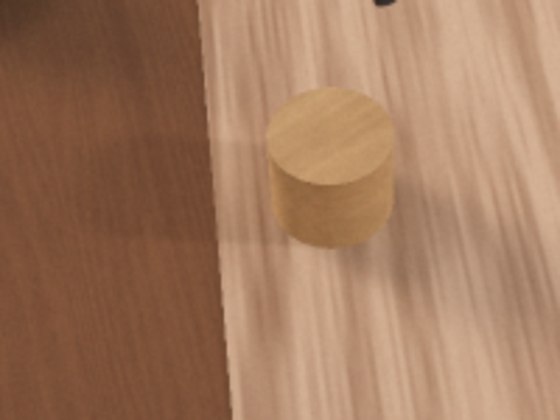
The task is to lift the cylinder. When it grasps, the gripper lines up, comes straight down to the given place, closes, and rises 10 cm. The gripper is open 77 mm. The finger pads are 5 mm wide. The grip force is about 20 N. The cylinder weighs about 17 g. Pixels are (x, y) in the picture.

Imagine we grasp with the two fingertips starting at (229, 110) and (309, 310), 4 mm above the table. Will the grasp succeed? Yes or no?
No
